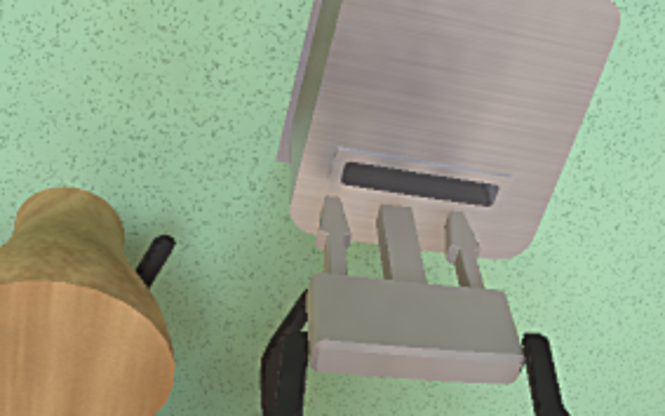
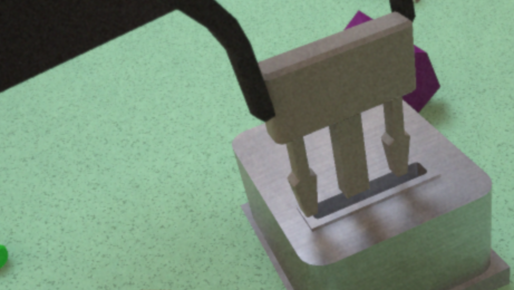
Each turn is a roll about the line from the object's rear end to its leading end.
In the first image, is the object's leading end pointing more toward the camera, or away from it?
Away
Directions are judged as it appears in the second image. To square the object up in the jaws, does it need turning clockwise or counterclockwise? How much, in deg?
Counterclockwise, 12°
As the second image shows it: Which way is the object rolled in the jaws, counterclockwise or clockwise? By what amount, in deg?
Clockwise, 12°
